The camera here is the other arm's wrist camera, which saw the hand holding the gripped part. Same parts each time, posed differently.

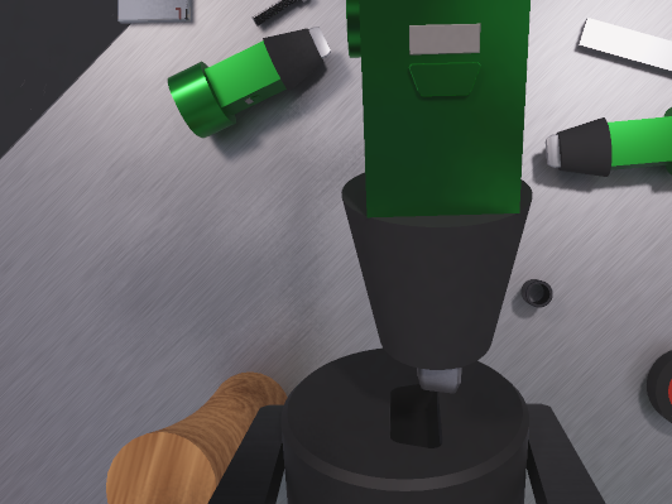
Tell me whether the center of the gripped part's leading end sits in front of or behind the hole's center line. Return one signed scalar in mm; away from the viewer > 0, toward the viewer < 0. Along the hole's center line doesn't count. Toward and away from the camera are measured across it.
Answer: -3.4
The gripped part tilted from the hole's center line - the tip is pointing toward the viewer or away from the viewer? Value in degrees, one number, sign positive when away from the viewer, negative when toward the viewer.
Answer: +2
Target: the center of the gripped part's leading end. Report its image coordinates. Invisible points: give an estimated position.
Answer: (435, 367)

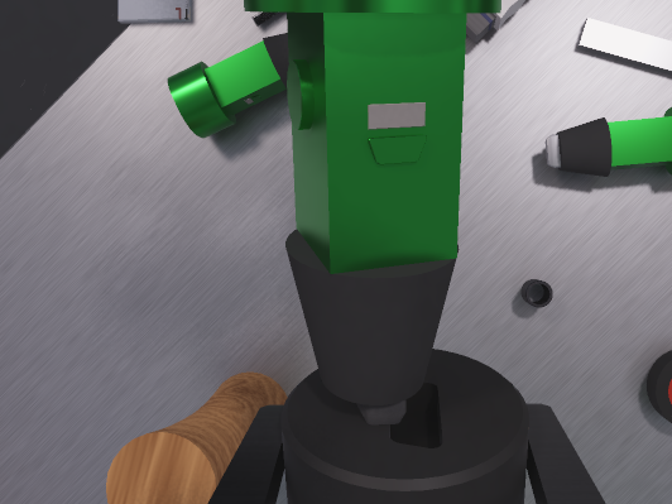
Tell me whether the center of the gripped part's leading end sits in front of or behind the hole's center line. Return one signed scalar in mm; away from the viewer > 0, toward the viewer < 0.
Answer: +2.6
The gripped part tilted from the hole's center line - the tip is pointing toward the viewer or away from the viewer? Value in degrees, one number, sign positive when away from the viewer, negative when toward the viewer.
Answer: 0
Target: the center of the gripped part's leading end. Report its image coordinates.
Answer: (372, 403)

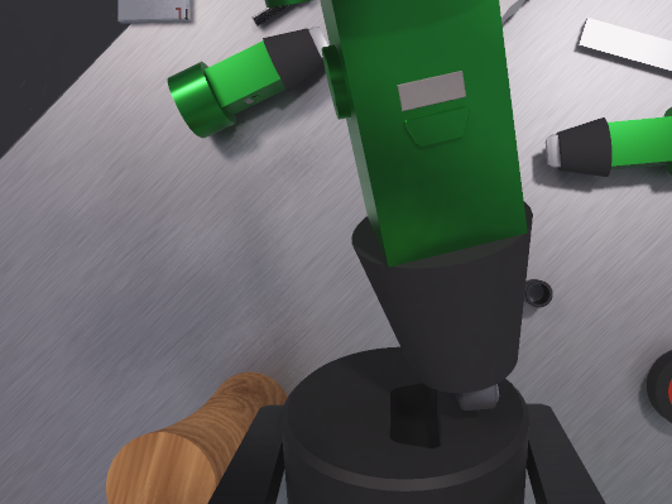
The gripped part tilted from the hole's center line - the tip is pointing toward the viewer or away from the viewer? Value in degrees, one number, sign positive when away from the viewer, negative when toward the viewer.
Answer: +4
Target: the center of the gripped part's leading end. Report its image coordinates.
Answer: (468, 386)

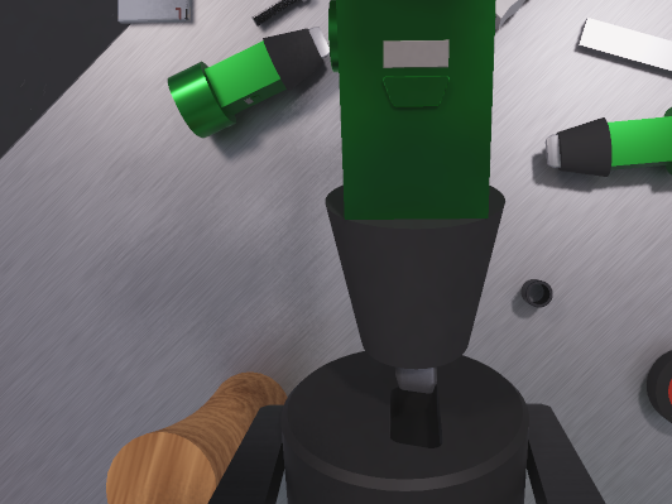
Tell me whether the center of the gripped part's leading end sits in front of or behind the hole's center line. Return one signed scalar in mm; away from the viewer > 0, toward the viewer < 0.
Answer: -0.1
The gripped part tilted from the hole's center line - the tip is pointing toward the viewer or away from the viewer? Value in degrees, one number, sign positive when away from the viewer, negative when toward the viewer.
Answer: 0
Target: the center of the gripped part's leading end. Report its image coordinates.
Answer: (415, 370)

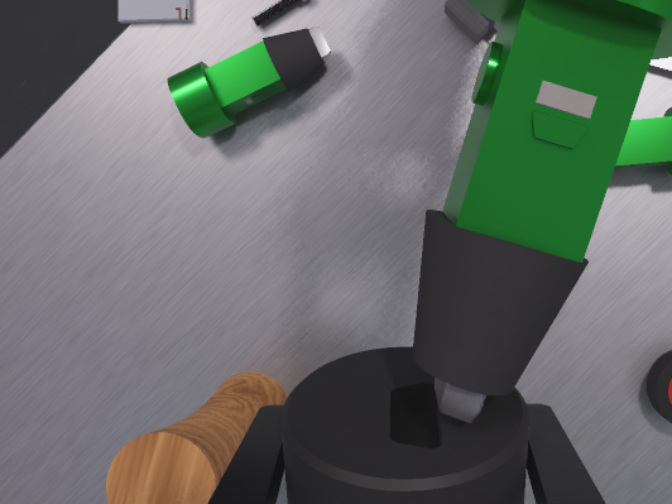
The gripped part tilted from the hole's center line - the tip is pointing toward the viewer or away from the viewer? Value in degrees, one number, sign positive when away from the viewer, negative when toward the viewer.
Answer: -12
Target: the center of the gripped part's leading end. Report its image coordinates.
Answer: (451, 402)

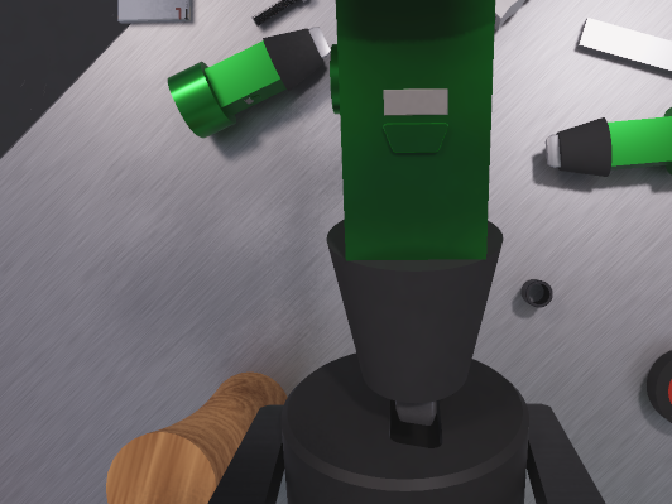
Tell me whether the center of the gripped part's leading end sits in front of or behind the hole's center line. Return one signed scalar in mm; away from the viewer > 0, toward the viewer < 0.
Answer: 0.0
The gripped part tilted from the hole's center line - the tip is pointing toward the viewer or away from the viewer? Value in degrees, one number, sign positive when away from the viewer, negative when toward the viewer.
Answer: 0
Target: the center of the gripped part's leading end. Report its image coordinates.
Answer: (414, 400)

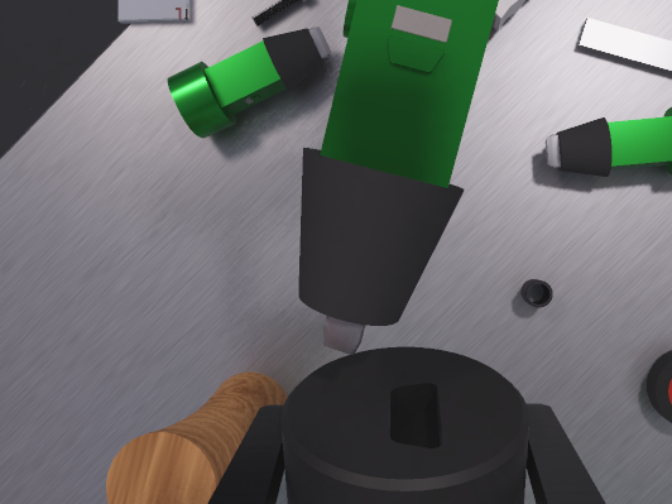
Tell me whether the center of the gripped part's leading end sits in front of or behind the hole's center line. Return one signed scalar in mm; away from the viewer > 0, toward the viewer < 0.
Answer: +4.3
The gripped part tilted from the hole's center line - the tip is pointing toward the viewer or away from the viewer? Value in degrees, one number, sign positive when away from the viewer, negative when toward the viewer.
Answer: -10
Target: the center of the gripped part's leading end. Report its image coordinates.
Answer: (340, 338)
